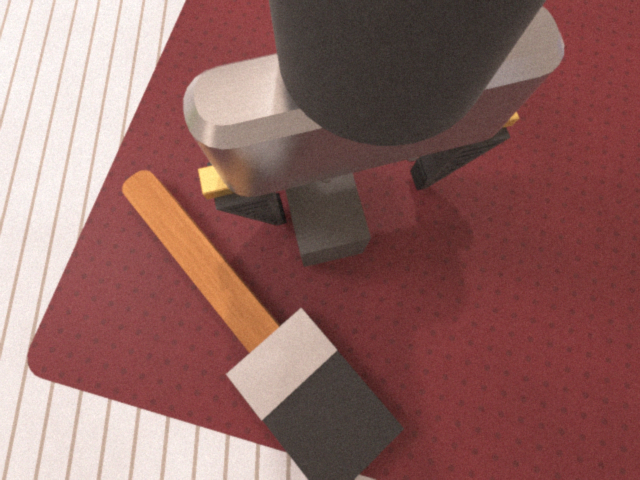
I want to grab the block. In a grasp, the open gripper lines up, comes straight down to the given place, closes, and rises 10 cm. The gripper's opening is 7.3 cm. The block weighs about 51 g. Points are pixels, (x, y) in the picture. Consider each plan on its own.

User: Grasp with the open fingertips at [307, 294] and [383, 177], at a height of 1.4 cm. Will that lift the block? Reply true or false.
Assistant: false

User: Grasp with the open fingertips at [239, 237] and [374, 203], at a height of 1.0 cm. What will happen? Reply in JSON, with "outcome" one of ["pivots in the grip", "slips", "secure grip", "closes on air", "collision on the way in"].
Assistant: {"outcome": "secure grip"}

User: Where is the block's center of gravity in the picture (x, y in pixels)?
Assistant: [321, 204]

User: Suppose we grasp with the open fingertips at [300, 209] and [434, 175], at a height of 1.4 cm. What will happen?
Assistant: A finger hits the block on the way in.

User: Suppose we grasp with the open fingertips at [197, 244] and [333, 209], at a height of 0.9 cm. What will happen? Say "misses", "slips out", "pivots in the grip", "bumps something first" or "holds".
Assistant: bumps something first

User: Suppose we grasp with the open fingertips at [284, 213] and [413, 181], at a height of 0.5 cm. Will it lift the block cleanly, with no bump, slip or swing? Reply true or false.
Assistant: true

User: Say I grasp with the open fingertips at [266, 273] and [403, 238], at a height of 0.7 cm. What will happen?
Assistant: It's held firmly, and lifts cleanly.

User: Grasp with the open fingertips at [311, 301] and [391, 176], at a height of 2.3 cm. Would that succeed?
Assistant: No.

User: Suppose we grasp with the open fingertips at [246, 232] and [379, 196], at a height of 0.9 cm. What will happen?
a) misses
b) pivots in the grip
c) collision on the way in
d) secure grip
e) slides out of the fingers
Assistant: d

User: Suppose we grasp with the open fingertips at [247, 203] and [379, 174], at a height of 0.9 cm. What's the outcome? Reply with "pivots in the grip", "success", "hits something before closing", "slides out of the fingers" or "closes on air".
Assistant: success
